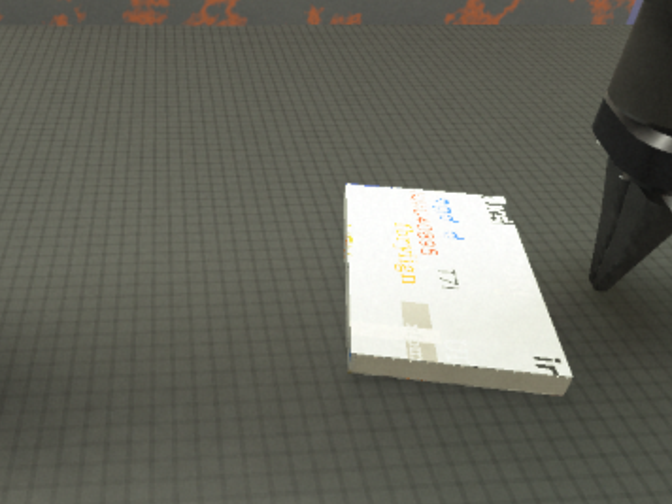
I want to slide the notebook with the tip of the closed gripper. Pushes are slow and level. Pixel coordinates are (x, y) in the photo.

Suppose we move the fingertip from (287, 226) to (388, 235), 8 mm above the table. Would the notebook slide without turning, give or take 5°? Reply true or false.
false
